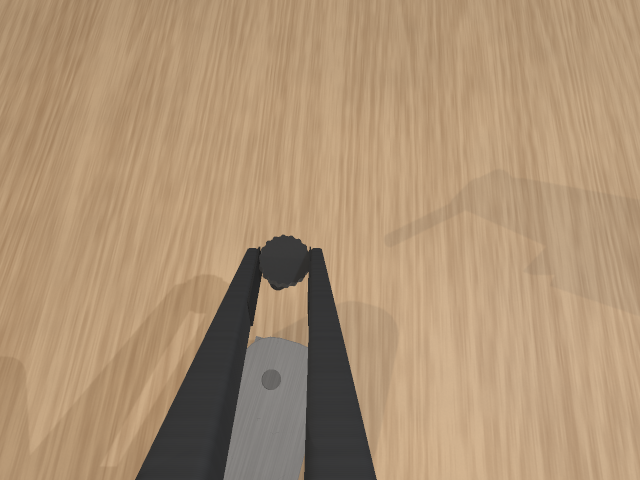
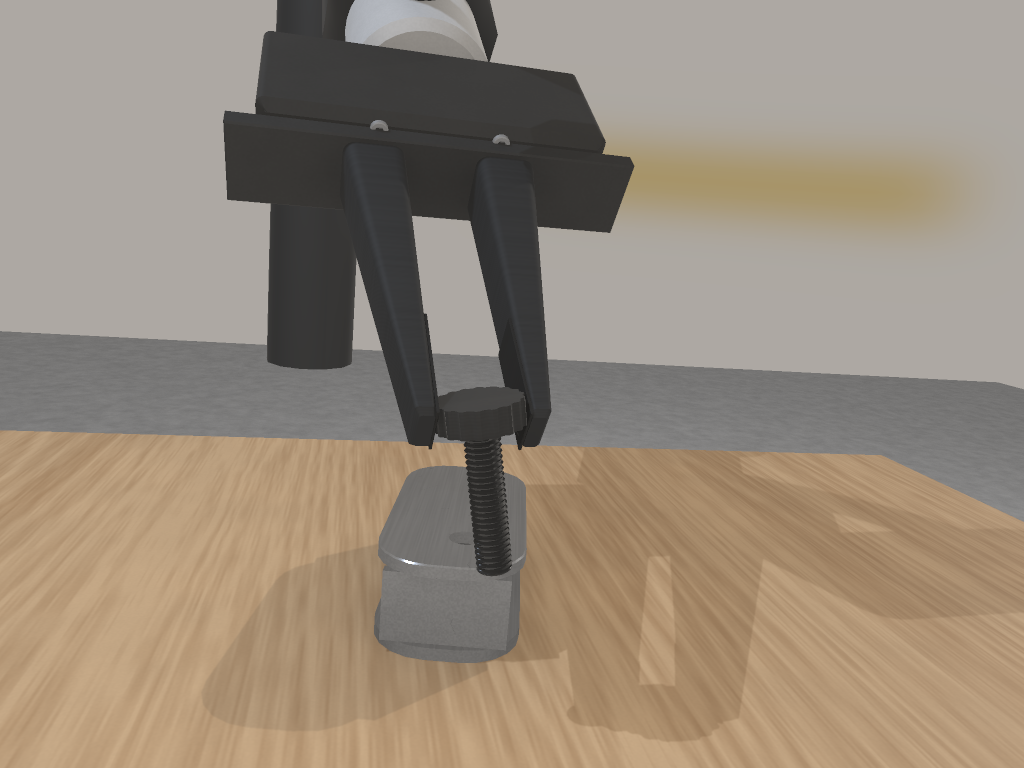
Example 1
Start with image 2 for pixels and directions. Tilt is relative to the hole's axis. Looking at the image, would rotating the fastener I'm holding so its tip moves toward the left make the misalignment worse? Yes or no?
No

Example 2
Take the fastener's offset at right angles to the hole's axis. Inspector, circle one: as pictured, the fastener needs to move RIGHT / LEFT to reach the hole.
Left

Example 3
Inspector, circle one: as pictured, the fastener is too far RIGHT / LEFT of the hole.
Right

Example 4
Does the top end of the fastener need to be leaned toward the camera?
No

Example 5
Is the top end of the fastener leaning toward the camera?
Yes

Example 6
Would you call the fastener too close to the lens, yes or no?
Yes
